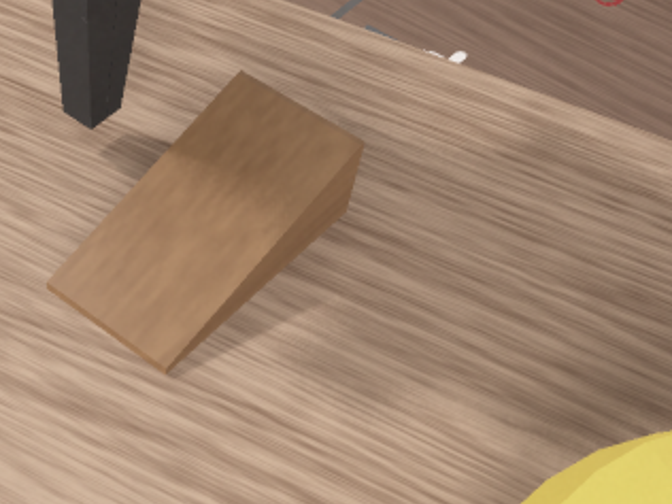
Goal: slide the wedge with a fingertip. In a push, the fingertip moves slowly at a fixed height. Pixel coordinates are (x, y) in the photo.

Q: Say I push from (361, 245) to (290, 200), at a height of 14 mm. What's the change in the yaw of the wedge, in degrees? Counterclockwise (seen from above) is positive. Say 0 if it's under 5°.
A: 6

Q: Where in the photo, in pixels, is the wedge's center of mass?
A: (228, 205)
